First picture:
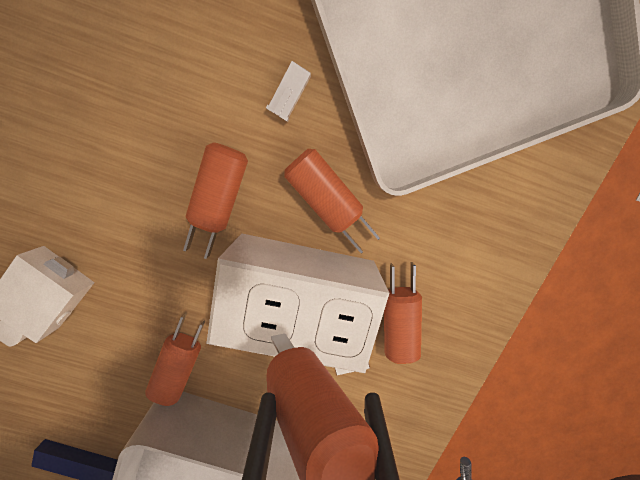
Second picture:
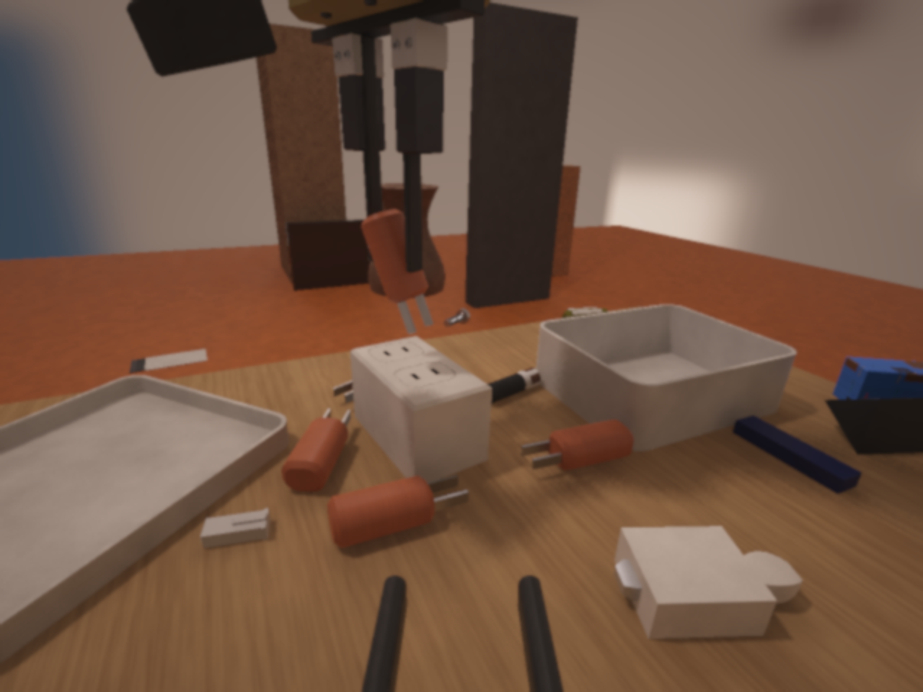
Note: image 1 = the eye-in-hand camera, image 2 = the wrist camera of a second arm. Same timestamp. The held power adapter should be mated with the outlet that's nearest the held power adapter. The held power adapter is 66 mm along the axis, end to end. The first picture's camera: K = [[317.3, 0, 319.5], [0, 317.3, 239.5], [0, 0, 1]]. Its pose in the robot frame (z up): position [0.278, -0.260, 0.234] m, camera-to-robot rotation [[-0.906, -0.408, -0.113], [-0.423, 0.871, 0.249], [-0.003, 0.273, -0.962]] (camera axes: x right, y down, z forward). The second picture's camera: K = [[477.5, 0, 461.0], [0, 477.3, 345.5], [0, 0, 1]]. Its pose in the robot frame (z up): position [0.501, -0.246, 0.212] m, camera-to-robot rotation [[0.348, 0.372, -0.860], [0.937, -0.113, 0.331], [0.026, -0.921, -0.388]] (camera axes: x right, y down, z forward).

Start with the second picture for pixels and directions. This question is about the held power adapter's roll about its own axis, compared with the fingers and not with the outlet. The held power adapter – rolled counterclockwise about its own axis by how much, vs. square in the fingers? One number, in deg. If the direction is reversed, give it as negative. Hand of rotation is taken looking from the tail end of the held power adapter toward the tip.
1.2

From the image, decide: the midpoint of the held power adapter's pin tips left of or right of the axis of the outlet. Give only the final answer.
left

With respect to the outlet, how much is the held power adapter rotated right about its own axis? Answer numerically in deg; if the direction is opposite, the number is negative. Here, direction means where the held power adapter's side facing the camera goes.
12.3

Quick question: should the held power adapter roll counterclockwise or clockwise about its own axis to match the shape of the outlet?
clockwise

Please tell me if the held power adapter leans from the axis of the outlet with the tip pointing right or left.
right

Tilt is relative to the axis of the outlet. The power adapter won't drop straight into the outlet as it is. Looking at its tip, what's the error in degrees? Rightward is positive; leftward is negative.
+19.0°

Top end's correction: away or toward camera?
toward

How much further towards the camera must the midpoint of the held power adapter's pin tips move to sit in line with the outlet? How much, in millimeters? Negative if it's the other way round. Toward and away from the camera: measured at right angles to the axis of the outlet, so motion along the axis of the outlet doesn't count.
7.2

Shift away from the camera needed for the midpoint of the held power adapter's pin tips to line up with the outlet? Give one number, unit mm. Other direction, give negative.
-7.2
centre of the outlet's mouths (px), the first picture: [270, 314]
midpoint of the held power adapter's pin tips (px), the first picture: [278, 349]
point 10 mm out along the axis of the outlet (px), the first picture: [267, 325]
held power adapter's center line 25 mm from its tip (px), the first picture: [296, 382]
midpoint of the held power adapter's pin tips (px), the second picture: [421, 329]
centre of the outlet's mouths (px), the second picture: [425, 374]
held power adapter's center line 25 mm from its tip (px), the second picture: [405, 286]
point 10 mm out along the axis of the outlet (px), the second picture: [425, 357]
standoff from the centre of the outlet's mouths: 24.3 mm
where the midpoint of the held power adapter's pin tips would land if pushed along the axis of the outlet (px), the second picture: [421, 368]
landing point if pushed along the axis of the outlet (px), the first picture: [284, 320]

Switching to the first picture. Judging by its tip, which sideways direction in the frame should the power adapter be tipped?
Right

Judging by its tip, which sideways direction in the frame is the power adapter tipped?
Left
